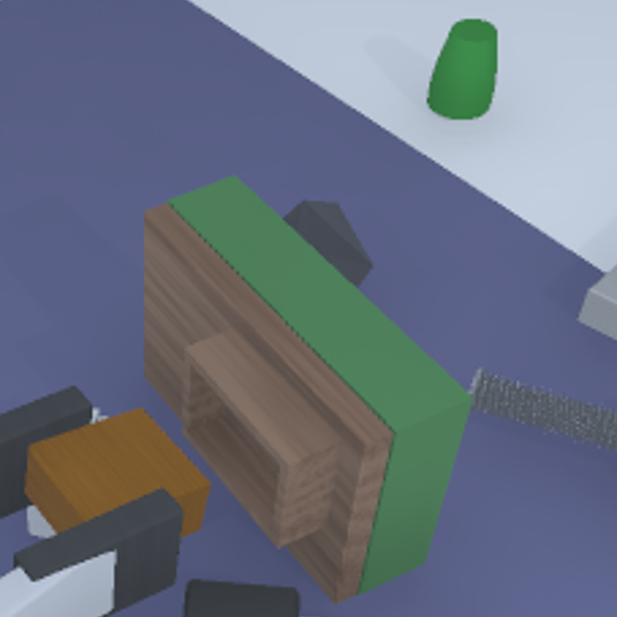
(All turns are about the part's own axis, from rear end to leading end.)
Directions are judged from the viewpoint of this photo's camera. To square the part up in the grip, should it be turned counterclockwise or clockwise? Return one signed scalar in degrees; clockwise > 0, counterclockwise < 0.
0
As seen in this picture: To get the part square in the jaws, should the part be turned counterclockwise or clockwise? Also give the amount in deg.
0°
